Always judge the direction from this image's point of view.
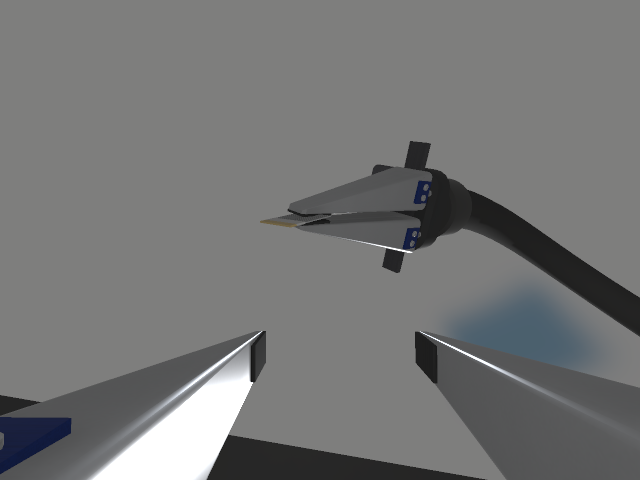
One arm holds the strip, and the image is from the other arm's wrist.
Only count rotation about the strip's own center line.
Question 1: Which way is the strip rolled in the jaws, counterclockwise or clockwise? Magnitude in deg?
Counterclockwise, 11°

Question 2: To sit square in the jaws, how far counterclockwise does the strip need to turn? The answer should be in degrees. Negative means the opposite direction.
-11

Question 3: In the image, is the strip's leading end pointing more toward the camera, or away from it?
Toward
